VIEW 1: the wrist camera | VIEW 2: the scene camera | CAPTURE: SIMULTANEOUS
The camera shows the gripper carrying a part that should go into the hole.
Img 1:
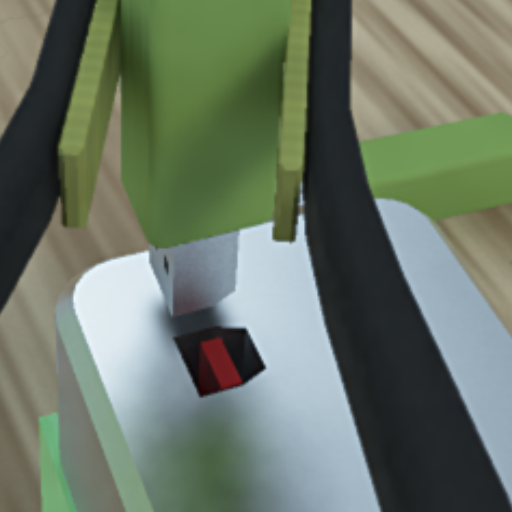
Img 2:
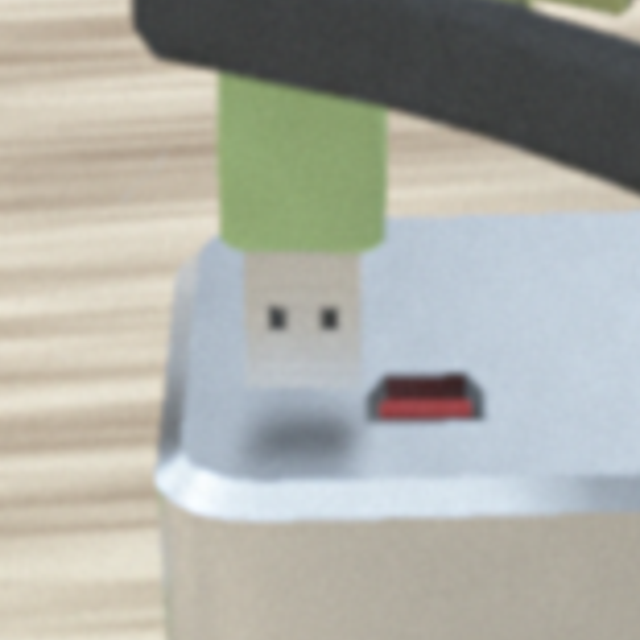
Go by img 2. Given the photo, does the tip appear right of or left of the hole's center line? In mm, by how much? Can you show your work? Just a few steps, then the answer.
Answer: Tip at (304, 366), hole at (425, 397)
Gap along the axis ≈ 2.7 mm
Pushed straight in, it lands at (305, 401)
Its miss has a component of 119.9 px left
Scale that way ≈ 14.25 px/mm
Offset = 119.9 / 14.25 = 8.4 mm
Final answer: 8.4 mm left
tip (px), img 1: (193, 281)
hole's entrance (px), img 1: (221, 357)
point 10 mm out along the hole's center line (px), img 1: (226, 287)
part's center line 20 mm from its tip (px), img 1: (199, 140)
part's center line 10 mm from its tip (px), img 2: (304, 238)
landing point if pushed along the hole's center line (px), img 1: (192, 300)
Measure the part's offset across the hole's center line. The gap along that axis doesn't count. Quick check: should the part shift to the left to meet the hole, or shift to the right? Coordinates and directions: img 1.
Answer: It should shift to the right.
